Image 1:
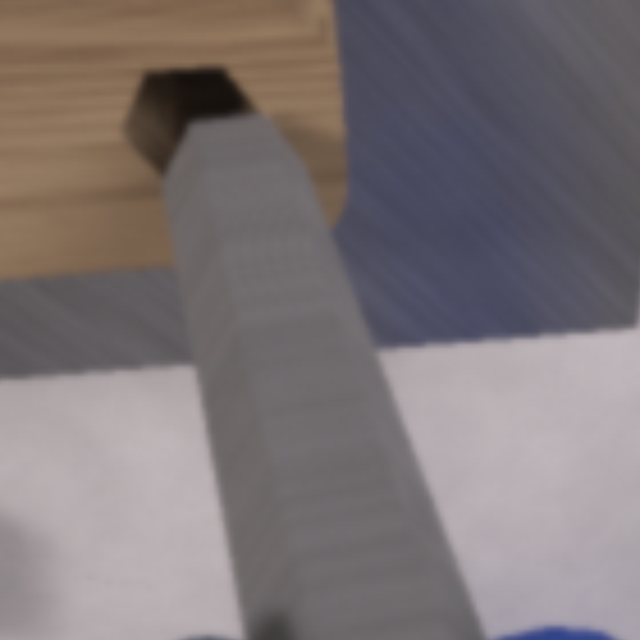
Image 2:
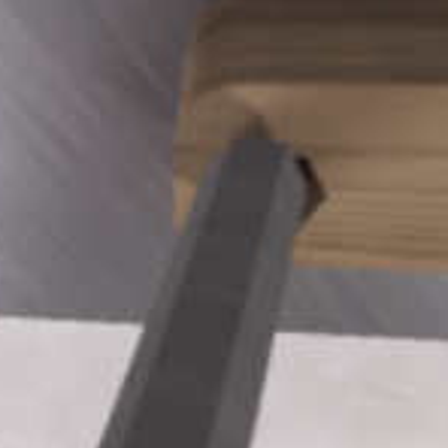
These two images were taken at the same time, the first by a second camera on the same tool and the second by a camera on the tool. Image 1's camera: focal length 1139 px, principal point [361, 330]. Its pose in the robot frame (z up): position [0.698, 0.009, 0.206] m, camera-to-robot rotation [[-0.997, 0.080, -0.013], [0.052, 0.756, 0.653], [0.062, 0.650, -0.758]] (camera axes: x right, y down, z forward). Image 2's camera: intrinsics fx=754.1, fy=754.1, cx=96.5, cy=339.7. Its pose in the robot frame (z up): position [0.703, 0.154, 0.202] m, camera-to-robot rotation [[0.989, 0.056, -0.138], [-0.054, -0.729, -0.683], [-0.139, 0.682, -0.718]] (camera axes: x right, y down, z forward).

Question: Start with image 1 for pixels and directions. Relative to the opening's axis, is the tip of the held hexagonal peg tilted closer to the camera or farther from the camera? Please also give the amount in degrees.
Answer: farther, 3.8 degrees

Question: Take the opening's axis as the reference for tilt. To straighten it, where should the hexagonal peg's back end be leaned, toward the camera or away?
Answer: It should be leaned away from the camera.

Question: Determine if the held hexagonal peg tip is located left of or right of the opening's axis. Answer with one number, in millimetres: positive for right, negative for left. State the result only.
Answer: +5

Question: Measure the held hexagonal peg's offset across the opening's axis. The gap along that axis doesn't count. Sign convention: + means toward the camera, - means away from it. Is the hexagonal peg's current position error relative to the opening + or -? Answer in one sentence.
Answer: The error is -.

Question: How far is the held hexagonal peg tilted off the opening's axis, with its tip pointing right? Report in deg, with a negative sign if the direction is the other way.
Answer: -9.1

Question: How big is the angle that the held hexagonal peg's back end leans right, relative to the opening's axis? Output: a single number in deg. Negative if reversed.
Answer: +9.1
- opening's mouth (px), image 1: [193, 126]
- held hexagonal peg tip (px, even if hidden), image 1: [232, 170]
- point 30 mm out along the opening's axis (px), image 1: [178, 279]
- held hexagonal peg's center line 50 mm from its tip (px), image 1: [311, 448]
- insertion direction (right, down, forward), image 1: [-0.06, -0.65, 0.76]
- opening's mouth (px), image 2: [276, 195]
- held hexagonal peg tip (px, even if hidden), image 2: [255, 176]
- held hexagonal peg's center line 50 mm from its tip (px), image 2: [191, 389]
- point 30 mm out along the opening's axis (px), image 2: [282, 304]
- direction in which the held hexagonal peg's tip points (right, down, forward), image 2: [0.30, -0.69, 0.66]
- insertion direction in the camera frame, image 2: [0.14, -0.68, 0.72]
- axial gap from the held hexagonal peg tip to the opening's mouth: 2 mm
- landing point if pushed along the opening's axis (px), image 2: [255, 169]
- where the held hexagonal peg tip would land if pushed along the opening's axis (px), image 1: [233, 160]

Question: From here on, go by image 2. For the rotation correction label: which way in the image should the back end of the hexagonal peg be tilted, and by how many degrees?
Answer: Right, 9.8°

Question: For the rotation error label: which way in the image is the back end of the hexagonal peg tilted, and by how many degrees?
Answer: Left, 9.8°
